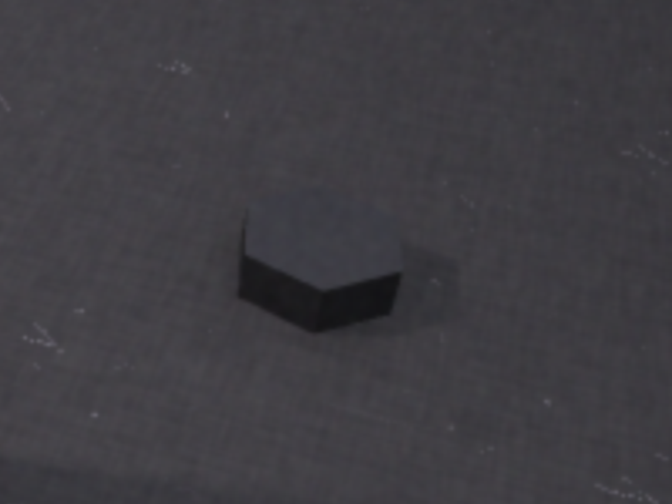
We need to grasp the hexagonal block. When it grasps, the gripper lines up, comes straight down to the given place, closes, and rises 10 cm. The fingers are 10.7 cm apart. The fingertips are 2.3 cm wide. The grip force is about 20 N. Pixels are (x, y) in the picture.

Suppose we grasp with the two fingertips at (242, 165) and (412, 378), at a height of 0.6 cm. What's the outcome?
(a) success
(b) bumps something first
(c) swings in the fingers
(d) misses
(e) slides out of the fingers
a
